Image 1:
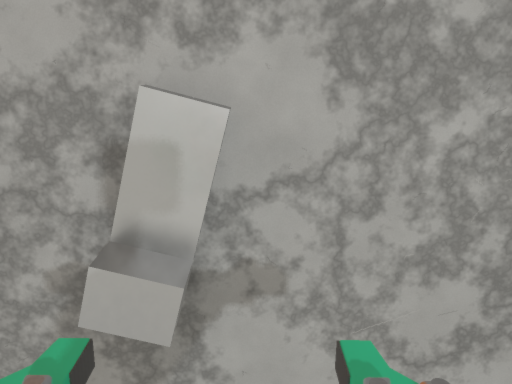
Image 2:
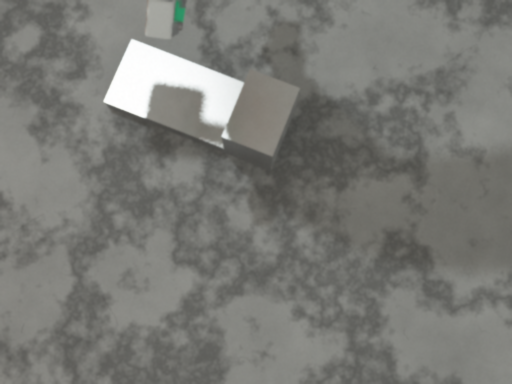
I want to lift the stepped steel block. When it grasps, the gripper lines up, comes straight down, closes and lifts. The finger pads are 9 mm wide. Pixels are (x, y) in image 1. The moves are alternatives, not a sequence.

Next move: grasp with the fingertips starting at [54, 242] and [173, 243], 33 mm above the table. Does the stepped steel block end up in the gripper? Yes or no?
No

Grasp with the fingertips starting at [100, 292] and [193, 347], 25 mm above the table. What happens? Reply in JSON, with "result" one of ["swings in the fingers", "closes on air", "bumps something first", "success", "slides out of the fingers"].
{"result": "bumps something first"}
